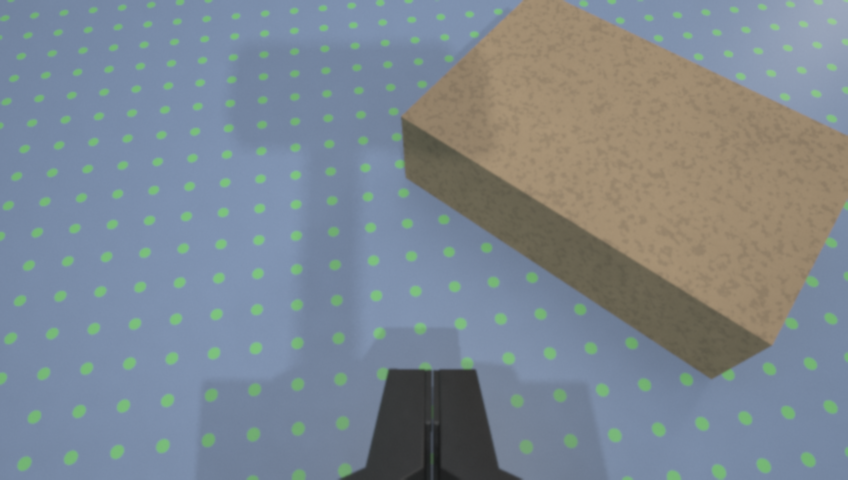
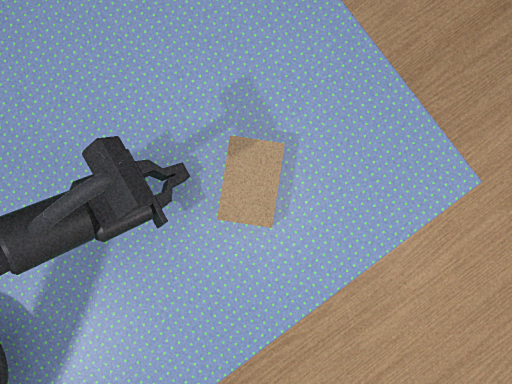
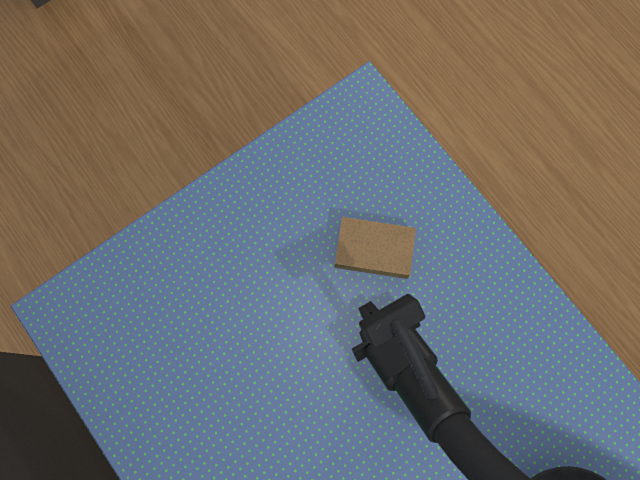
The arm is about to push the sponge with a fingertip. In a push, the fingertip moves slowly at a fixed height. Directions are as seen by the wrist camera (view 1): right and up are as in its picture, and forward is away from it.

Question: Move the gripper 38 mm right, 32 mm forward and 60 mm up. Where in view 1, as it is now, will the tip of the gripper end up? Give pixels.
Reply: (570, 148)

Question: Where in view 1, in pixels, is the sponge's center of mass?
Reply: (615, 164)

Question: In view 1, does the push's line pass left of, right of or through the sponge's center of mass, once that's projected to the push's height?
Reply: Left of it

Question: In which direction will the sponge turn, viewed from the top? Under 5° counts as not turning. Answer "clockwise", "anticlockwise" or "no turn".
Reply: clockwise

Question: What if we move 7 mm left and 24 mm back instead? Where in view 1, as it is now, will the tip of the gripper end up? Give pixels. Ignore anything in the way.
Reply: (391, 441)
